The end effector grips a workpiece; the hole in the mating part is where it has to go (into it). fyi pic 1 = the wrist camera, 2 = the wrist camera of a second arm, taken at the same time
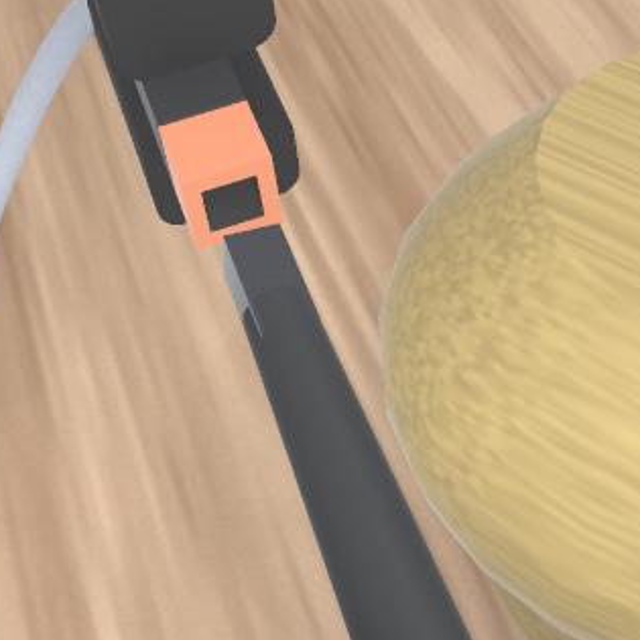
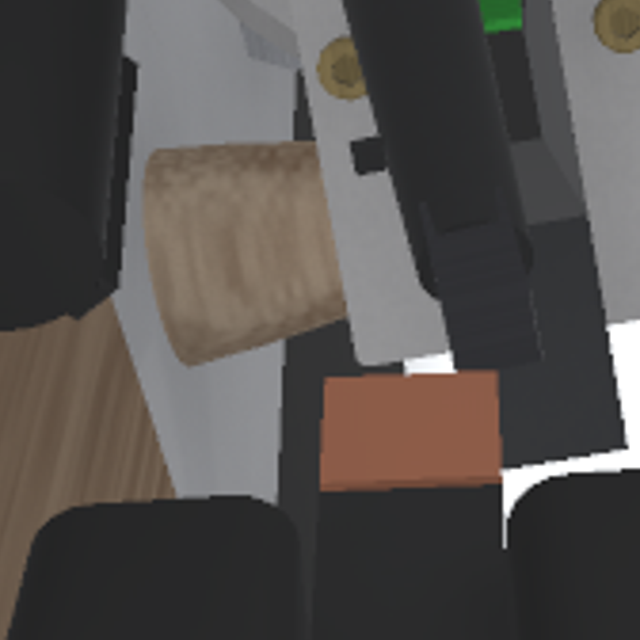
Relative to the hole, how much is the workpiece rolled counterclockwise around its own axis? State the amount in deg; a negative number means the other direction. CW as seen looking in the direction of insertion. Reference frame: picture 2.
-8

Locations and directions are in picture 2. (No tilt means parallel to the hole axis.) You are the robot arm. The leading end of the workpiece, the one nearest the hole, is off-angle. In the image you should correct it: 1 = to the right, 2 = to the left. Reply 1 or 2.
2

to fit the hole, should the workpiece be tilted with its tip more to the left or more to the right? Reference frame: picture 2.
left

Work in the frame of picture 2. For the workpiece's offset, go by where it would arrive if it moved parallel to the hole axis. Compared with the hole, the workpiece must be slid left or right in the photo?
Left

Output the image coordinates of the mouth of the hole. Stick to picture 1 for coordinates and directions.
(233, 204)

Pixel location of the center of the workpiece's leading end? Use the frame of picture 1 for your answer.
(250, 247)

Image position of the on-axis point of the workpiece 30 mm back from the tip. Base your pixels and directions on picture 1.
(406, 631)

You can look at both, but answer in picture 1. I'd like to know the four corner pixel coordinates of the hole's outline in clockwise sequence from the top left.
(200, 192), (256, 175), (264, 215), (210, 232)

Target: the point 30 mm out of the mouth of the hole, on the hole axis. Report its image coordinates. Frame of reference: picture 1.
(361, 520)

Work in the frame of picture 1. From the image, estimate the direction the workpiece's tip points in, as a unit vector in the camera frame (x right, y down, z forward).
[-0.30, -0.77, 0.56]

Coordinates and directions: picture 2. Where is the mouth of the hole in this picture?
(414, 444)

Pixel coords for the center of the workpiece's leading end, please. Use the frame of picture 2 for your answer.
(493, 336)

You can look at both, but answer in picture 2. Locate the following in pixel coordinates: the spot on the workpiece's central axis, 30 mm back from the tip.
(416, 24)

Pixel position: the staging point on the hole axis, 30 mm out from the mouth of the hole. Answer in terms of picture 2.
(414, 94)

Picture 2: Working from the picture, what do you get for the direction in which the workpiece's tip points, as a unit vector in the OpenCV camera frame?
[0.15, 0.40, -0.90]

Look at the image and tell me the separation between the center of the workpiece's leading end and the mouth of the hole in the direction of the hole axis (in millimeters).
8.3 mm

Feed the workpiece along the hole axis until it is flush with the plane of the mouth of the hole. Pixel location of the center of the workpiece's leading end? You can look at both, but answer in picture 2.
(499, 450)

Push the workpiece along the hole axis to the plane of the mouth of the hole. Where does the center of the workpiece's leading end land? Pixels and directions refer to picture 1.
(219, 172)

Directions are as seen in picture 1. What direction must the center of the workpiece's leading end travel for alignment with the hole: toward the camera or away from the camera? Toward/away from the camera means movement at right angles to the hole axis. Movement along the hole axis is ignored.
Away

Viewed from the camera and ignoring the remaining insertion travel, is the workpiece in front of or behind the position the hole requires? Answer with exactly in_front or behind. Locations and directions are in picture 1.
in_front
